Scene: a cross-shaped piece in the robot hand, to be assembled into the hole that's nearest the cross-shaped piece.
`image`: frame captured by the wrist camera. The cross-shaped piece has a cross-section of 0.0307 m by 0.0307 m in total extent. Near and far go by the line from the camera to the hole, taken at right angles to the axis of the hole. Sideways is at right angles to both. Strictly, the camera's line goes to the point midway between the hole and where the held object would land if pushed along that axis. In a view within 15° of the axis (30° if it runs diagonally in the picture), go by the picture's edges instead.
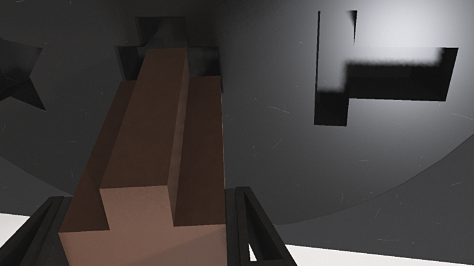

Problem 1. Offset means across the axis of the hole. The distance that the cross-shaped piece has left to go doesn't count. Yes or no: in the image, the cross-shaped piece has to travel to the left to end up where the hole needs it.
Yes
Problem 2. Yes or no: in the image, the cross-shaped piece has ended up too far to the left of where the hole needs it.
No
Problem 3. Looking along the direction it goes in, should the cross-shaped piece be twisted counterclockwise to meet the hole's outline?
Yes.
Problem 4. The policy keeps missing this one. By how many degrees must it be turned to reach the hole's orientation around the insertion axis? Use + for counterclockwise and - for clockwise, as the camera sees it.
2°
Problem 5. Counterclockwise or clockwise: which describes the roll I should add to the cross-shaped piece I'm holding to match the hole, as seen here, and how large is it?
Counterclockwise, 2°.
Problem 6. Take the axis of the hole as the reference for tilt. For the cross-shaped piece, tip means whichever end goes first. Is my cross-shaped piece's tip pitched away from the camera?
Yes.
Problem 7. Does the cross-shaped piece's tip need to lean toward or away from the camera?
It needs to lean toward the camera.
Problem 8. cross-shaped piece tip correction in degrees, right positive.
9
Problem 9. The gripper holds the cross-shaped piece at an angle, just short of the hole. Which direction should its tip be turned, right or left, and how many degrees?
Right, 9 degrees
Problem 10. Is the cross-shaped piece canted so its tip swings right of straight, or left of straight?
Left
